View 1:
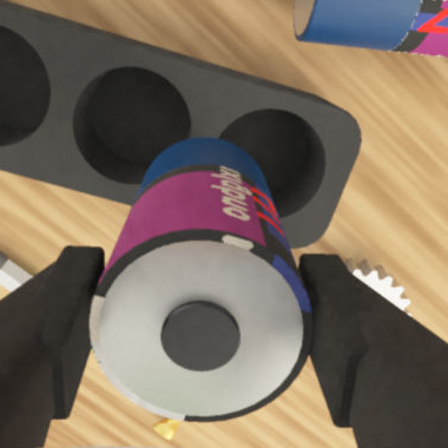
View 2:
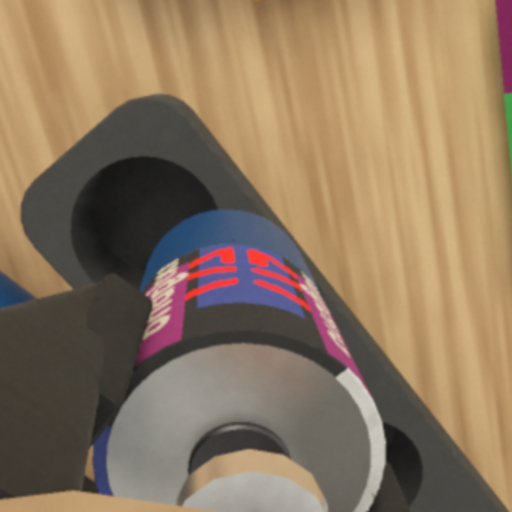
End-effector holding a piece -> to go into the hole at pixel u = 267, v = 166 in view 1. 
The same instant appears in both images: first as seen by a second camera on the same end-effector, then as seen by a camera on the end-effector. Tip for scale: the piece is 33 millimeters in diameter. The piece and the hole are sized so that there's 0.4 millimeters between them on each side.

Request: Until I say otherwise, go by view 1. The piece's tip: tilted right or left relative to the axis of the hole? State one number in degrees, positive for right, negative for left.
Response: 1
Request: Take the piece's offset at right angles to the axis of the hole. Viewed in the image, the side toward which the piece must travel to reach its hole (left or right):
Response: Right
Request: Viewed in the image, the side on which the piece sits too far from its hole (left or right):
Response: Left
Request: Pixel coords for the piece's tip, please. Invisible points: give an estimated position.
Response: (204, 198)
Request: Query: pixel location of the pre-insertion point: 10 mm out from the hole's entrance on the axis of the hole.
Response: (272, 176)
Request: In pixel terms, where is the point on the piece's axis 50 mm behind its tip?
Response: (201, 295)
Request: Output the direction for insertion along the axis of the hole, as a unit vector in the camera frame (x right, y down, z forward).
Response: [0.00, -0.33, 0.95]
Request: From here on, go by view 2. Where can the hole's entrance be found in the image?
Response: (146, 233)
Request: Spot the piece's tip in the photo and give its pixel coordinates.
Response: (226, 289)
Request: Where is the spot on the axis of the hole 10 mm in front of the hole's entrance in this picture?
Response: (140, 244)
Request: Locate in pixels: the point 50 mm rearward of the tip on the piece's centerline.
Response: (235, 415)
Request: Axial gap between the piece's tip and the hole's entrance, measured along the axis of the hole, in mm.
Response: 17.5 mm
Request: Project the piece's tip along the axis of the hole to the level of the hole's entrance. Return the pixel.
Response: (225, 266)
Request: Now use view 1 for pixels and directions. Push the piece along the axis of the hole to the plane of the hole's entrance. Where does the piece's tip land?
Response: (202, 179)
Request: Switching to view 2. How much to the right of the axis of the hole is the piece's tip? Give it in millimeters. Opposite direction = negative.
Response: 17.7
